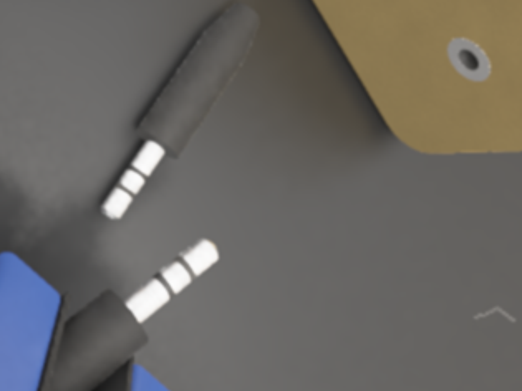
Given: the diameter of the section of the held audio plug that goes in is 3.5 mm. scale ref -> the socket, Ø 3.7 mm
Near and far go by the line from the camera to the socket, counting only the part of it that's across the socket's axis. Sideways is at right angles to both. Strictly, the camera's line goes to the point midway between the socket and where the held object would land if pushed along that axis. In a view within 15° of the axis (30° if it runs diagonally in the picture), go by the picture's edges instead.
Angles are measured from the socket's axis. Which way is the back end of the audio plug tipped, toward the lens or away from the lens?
Toward the lens
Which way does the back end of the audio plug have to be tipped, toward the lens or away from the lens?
Away from the lens
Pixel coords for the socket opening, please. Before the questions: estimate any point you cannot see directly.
[468, 59]
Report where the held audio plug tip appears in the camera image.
[211, 246]
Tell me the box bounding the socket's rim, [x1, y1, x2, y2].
[458, 49, 479, 70]
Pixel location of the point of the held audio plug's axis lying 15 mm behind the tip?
[120, 320]
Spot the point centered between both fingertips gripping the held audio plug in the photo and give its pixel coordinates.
[70, 347]
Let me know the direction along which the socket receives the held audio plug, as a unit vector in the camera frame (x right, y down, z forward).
[0.77, -0.56, 0.31]
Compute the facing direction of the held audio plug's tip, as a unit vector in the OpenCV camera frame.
[0.75, -0.55, 0.36]
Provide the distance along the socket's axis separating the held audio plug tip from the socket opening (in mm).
48.8
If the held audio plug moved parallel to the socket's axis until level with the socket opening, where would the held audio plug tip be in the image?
[461, 47]
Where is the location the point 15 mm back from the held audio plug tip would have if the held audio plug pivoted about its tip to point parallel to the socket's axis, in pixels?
[119, 320]
